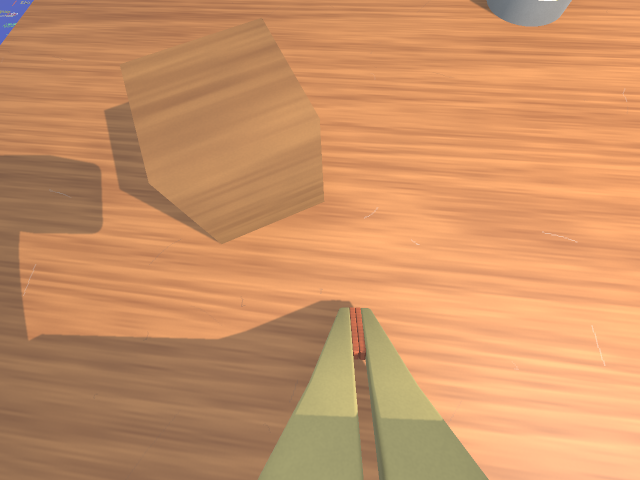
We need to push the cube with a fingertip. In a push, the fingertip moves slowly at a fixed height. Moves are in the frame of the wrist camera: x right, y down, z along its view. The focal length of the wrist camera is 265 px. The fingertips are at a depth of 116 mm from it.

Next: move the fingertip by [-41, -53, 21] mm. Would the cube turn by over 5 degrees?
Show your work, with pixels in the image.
The push goes from [354, 310] to [270, 197].
In the image, it goes mostly up.
The center of mass is at [239, 144]. Projected to the push's height, it's at [252, 172].
The push's line passes through the center of mass.
Pushing up, through the center of mass, slides it with almost no turn.
Answer: No.

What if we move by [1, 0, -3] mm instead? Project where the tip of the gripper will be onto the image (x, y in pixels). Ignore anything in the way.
[356, 312]

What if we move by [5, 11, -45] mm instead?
[396, 395]

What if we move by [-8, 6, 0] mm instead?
[337, 325]

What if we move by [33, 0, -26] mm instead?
[460, 331]
